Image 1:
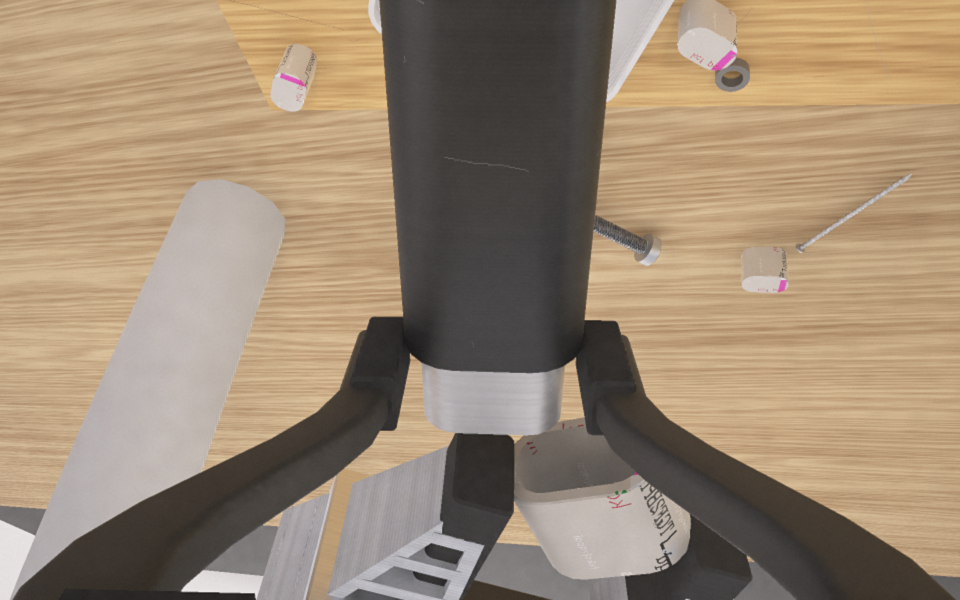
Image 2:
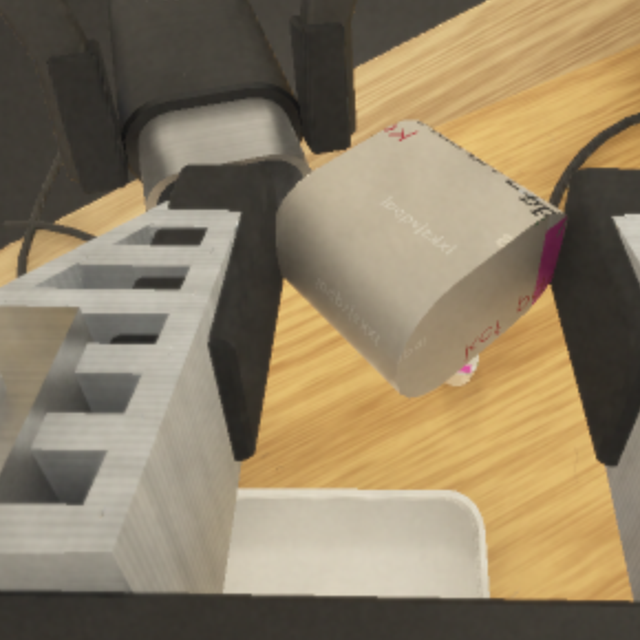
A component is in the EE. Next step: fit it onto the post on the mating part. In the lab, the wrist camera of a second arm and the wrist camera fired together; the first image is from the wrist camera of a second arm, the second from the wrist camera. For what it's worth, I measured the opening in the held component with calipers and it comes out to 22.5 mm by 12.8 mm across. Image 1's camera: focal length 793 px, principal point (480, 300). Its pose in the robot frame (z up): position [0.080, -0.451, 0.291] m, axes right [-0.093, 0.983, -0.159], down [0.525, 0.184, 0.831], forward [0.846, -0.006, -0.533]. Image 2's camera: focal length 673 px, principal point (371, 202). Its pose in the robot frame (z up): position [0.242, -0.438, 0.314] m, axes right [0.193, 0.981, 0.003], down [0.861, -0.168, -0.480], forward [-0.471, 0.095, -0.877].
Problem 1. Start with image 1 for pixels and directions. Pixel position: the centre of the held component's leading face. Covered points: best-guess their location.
(579, 456)
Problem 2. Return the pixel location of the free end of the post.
(492, 405)
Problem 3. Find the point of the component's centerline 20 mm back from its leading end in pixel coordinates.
(613, 525)
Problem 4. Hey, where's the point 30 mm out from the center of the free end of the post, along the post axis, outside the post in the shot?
(491, 523)
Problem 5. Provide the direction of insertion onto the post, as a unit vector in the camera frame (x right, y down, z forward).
[0.00, -0.80, -0.60]
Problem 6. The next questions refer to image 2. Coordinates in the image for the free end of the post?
(233, 200)
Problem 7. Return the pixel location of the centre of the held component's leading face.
(356, 198)
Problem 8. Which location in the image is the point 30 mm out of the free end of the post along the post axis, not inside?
(286, 384)
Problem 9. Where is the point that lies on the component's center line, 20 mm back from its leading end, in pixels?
(473, 292)
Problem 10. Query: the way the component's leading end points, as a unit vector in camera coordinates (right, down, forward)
[-0.65, -0.51, 0.56]
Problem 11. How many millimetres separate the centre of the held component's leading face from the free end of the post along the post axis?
8.0 mm
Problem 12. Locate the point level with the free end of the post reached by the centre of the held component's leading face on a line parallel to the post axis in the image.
(338, 162)
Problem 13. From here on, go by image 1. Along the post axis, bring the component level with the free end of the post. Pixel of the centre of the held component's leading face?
(583, 421)
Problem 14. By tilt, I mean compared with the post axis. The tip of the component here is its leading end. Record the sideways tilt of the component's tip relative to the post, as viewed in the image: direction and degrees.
Left, 22°
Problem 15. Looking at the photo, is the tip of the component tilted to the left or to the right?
To the left.
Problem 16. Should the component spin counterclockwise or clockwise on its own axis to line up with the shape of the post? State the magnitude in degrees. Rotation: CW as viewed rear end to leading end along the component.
Clockwise, 5 degrees
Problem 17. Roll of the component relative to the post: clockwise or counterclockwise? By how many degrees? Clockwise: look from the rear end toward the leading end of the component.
Counterclockwise, 5 degrees
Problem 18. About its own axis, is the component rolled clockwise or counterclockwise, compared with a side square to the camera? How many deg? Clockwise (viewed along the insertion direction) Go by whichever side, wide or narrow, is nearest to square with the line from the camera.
Counterclockwise, 22 degrees
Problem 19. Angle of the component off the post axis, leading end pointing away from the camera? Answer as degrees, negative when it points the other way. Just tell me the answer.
-3
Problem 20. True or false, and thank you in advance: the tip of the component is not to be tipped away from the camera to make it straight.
False
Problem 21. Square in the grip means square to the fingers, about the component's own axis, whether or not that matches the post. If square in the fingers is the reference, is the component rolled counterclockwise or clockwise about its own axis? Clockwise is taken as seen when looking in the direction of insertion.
Counterclockwise
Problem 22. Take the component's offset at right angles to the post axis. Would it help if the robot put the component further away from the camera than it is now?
Yes
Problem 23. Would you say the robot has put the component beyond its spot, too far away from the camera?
No
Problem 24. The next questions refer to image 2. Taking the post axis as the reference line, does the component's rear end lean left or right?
Right
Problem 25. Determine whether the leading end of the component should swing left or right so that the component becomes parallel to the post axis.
Right
